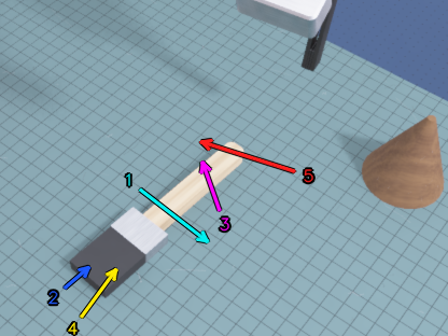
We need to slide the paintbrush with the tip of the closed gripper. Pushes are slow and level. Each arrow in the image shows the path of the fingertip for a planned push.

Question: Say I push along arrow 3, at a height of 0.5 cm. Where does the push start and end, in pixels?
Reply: From (219, 209) to (202, 162)

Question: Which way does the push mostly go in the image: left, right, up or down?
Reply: up

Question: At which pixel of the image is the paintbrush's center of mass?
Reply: (154, 221)

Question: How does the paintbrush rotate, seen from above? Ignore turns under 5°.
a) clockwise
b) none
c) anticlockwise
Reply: c
